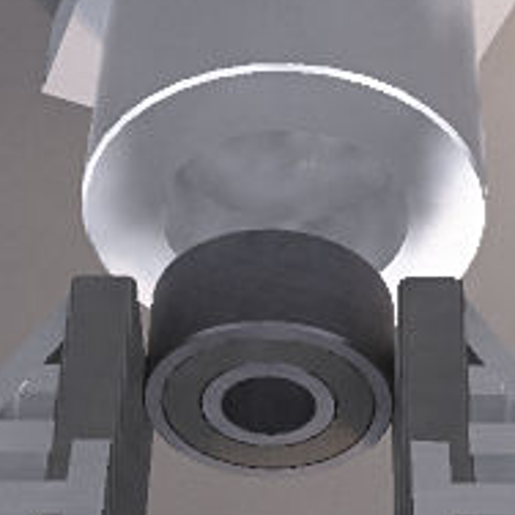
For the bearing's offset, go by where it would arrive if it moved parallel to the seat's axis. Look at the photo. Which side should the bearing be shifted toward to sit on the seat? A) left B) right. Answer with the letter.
B
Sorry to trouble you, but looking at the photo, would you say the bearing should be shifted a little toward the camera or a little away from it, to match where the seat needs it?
toward
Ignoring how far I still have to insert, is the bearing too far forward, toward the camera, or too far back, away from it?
It's too far back.
